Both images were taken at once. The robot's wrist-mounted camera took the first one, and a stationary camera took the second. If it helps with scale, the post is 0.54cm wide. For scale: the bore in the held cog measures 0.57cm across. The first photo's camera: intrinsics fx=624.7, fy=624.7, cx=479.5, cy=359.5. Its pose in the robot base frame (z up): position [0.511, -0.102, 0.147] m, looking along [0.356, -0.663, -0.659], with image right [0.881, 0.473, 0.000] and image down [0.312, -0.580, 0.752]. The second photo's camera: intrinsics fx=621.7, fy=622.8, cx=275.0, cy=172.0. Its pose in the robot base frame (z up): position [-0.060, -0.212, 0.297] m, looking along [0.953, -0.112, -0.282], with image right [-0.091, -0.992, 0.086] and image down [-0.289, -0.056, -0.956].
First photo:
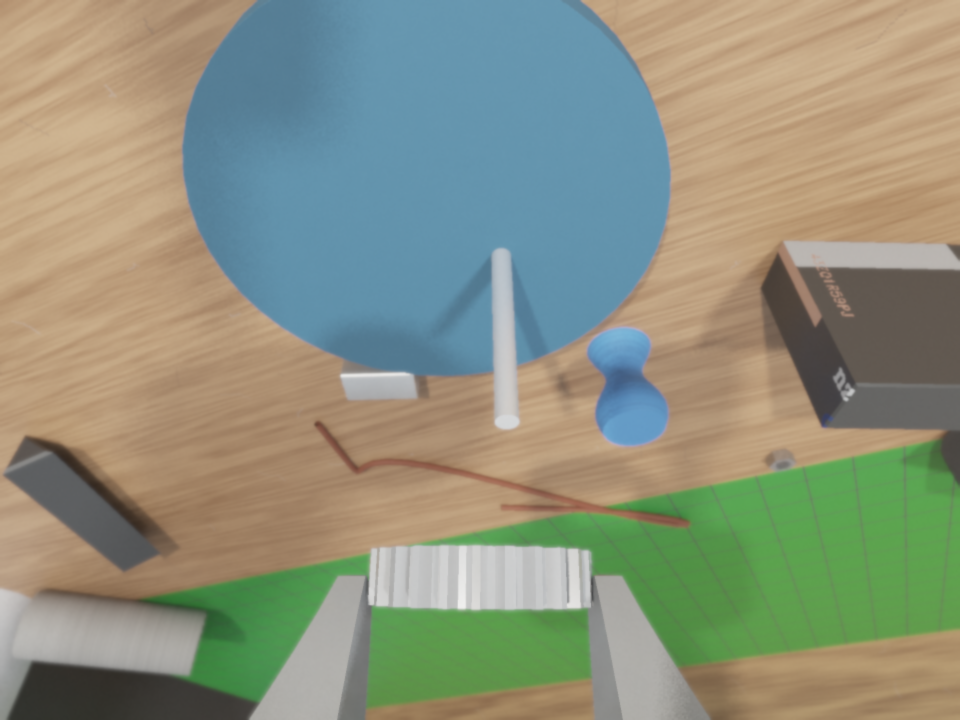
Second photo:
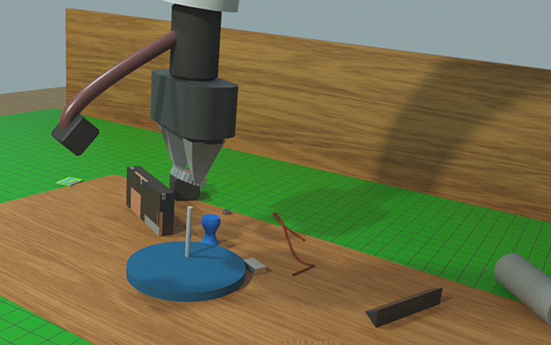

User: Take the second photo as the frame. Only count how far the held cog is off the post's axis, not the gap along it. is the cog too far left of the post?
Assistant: yes
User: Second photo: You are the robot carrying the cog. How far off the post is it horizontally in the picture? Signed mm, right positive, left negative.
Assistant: -4.4 mm
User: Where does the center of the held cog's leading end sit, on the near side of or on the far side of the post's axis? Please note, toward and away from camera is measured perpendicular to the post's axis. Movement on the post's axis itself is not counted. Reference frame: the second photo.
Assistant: Near side
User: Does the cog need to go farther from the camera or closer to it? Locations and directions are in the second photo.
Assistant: Farther from the camera, by 8.7 mm.
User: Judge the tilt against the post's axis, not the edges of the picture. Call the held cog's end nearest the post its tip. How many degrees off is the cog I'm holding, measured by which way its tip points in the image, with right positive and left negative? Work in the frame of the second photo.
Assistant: -20°
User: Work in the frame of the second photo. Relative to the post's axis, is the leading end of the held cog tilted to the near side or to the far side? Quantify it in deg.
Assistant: 10 degrees to the near side
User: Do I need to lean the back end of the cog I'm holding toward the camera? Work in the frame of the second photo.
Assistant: Yes.
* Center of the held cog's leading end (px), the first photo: [480, 551]
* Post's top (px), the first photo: [507, 422]
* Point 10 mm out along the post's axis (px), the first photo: [508, 461]
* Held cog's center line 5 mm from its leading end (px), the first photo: [480, 581]
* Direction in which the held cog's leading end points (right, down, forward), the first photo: [0.01, -0.94, 0.33]
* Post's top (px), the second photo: [190, 207]
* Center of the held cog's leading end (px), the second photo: [187, 179]
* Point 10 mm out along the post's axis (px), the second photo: [190, 198]
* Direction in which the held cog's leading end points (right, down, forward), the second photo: [-0.39, 0.92, 0.07]
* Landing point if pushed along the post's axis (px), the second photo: [185, 209]
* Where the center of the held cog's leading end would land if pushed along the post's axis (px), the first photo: [480, 400]
